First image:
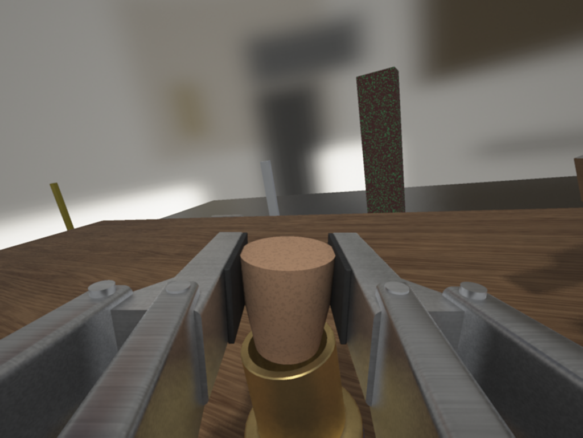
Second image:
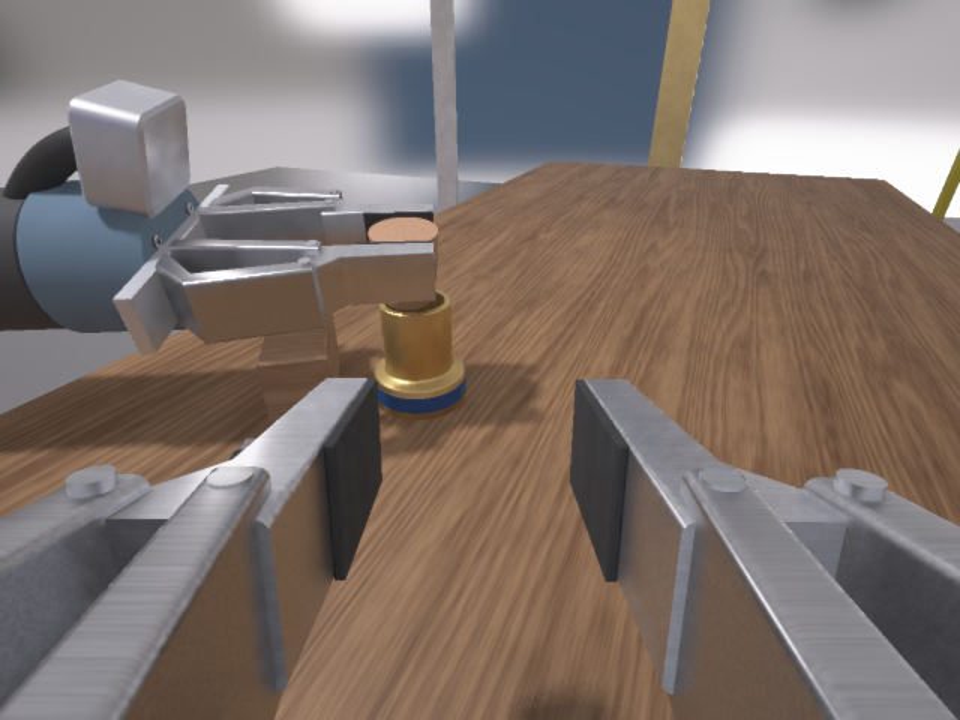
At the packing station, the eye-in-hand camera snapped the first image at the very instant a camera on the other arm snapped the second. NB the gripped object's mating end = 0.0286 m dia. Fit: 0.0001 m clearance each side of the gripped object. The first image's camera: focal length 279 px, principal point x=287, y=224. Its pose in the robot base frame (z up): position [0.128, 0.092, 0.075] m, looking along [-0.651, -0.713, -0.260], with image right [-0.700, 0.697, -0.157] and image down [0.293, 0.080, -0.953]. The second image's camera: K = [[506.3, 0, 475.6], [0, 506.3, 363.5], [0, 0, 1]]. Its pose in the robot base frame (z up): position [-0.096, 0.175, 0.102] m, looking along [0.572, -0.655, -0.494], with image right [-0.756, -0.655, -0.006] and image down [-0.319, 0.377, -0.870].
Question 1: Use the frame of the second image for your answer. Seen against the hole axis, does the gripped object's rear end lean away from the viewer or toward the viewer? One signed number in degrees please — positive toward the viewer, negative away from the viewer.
9

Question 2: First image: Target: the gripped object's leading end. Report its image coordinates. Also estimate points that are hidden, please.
x=287, y=340

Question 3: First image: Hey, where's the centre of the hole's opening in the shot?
x=287, y=340

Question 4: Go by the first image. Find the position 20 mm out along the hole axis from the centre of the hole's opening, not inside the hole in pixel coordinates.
x=278, y=291

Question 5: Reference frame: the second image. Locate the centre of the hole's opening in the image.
x=414, y=300

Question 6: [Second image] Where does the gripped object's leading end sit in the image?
x=409, y=297

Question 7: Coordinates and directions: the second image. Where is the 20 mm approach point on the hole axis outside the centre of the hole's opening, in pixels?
x=412, y=260

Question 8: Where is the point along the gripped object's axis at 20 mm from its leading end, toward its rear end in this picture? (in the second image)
x=405, y=259

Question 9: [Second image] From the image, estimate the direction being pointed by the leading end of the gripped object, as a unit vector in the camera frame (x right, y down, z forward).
[-0.01, 0.78, 0.63]

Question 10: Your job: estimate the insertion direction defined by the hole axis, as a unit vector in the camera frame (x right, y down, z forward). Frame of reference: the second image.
[0.01, 0.87, 0.49]

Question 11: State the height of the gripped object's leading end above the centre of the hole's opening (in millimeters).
2.0

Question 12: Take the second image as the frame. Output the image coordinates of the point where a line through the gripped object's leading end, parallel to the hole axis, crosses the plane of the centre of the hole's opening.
x=409, y=301

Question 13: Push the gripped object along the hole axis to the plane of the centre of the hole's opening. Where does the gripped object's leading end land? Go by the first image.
x=288, y=345
